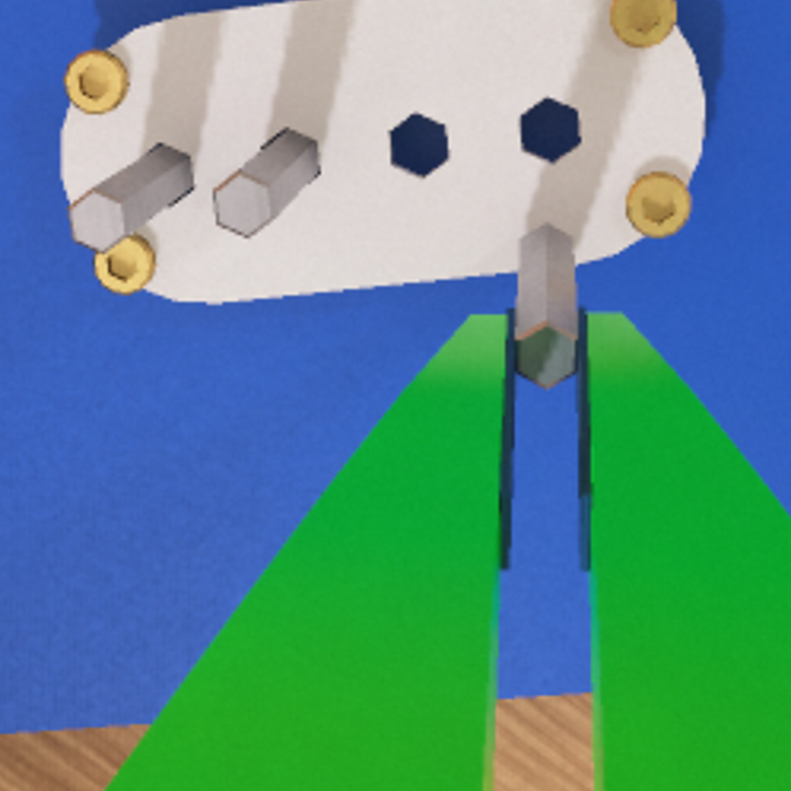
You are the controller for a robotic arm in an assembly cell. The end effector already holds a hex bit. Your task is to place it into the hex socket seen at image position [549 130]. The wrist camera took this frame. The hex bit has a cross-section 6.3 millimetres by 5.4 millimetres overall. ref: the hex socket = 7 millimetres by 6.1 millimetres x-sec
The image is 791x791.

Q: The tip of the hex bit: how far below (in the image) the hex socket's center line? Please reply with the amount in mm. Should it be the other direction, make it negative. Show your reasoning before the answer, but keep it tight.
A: Tip at (546, 251), hex socket at (549, 130)
Gap along the axis ≈ 1.5 mm
Pushed straight in, it lands at (546, 249)
Its miss has a component of 118.6 px toward the bottom of the picture
Scale that way ≈ 9.71 px/mm
Offset = 118.6 / 9.71 = 12.2 mm
Final answer: 12.2
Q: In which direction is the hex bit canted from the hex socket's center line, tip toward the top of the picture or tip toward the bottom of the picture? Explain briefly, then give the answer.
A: Tip at (546, 251)
30 mm back along its center line: (546, 327)
If it were straight, that would be at (541, 308)
The difference has a component of 19.8 px toward the bottom of the picture
At about 10.98 px/mm, that's 19.8 / 10.98 = 1.8 mm
Its tail end leans asin(1.8 / 30) = 3° that way, so its tip points toward the top of the picture
Final answer: Up
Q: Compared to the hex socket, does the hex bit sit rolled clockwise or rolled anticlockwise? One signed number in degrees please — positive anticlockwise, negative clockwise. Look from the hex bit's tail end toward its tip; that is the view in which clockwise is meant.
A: -6
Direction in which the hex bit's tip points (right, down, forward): [0.12, -0.35, 0.93]
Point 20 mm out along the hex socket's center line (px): (547, 154)
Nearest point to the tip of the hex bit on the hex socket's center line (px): (549, 132)
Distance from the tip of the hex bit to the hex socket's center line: 12.2 mm
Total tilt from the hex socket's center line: 4°
